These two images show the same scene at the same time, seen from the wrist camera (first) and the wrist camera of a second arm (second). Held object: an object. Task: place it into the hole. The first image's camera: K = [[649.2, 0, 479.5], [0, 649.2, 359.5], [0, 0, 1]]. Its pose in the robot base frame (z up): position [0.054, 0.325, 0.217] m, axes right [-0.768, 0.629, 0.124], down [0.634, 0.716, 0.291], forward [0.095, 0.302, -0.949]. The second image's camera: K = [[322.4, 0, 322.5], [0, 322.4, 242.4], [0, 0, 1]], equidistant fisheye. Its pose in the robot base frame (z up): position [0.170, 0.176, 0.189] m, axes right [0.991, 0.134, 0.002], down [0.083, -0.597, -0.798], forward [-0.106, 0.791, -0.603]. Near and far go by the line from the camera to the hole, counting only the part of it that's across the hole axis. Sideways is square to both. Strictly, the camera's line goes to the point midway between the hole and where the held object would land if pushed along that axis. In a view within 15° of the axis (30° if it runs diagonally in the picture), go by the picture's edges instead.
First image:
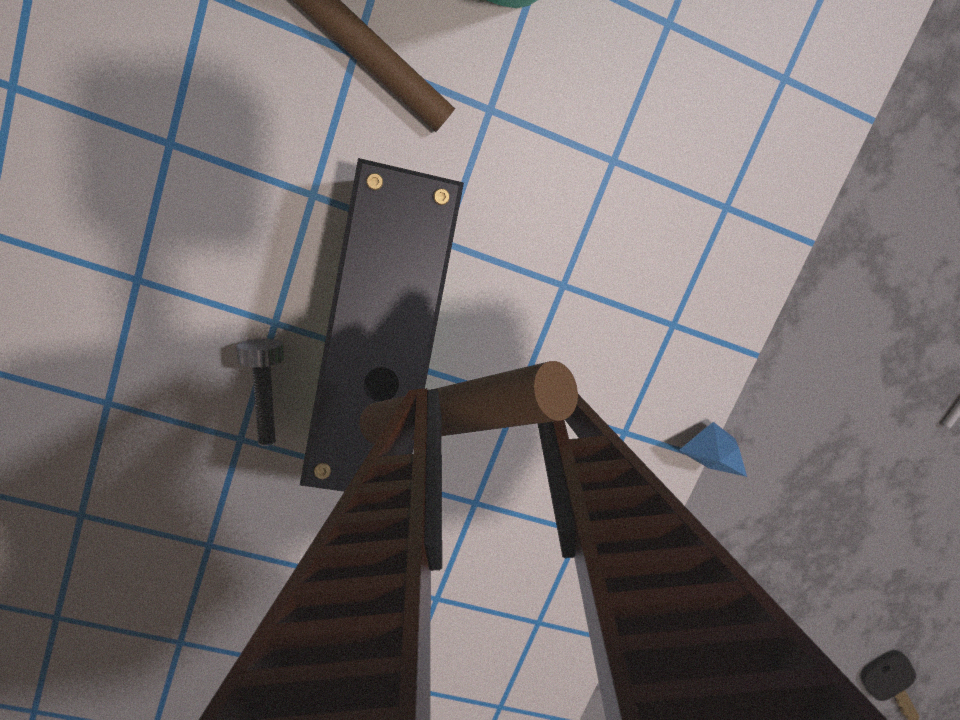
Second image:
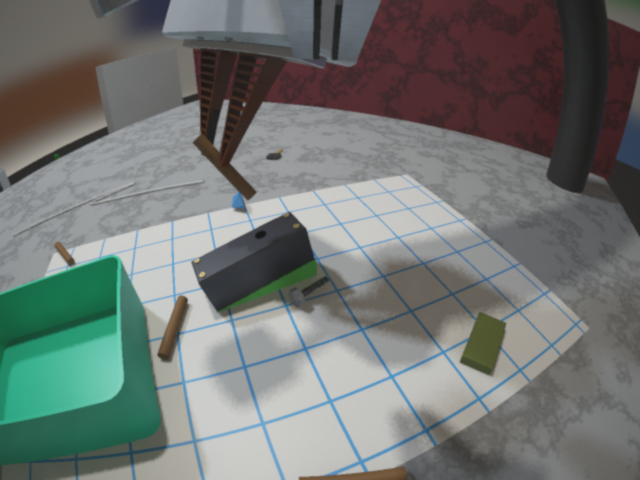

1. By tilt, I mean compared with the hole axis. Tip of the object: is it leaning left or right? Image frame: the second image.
Right.
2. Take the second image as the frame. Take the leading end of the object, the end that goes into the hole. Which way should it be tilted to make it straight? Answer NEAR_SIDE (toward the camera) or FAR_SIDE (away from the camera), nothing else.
FAR_SIDE
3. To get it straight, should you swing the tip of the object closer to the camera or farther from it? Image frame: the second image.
farther
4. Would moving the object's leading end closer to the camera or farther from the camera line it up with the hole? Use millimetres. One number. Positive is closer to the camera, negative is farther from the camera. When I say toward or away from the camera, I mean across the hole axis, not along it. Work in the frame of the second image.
0
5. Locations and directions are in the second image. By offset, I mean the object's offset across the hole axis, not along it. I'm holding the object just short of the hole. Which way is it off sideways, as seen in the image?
Right.
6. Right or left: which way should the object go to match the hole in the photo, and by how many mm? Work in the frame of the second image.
Left, 4 mm
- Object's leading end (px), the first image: (378, 423)
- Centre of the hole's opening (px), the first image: (381, 384)
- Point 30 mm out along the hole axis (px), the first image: (383, 402)
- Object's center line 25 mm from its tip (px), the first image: (441, 411)
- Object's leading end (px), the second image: (252, 196)
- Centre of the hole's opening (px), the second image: (260, 234)
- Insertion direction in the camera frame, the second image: [0.17, 0.72, 0.67]
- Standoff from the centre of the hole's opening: 35 mm
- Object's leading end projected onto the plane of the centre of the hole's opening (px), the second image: (265, 232)
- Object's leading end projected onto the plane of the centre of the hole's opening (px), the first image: (377, 399)
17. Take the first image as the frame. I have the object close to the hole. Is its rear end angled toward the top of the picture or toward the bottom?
Top
